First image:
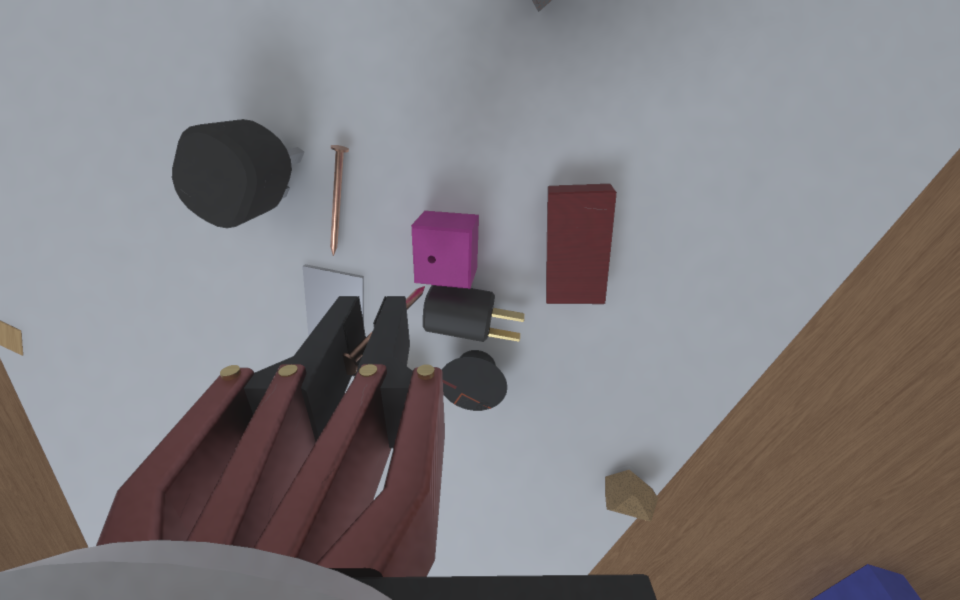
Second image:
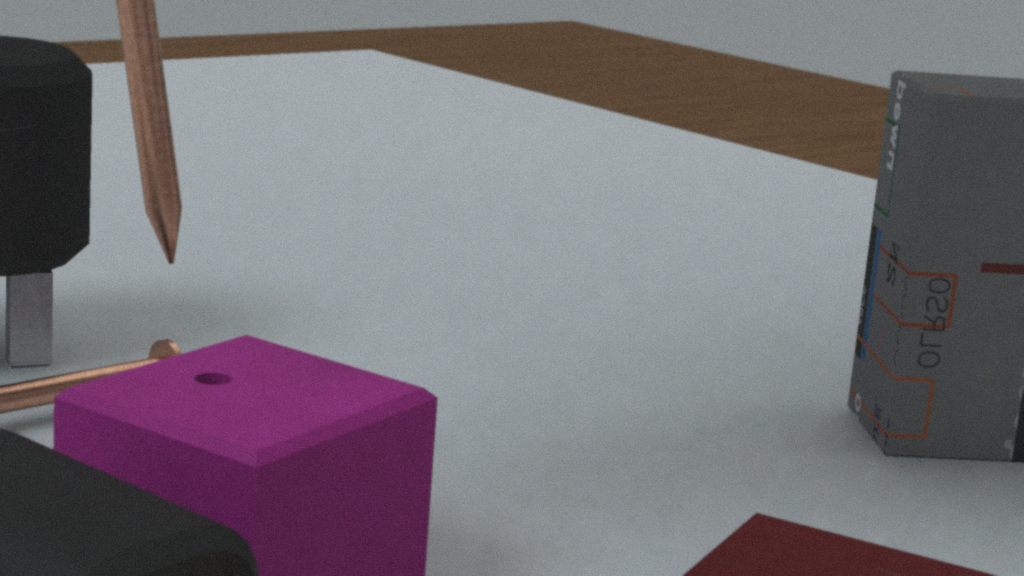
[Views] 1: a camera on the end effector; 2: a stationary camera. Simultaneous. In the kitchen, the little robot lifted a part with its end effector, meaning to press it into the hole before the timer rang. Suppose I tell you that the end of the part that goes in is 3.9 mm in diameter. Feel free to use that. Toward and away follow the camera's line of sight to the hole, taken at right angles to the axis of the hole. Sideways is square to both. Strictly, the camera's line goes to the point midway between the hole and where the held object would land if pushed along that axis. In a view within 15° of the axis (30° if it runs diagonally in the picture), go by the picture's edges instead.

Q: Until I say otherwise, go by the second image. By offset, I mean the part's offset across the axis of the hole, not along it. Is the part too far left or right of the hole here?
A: left
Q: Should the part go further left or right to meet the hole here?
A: right
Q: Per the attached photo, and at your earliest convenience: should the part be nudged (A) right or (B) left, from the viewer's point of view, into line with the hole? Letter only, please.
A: A
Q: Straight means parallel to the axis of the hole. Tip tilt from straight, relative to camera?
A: 7.1° toward the camera.
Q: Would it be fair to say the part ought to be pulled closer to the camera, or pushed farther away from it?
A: pushed
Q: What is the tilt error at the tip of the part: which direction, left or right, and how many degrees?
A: Right, 9.4°
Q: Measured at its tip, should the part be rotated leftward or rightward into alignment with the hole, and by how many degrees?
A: Leftward, 9.4°
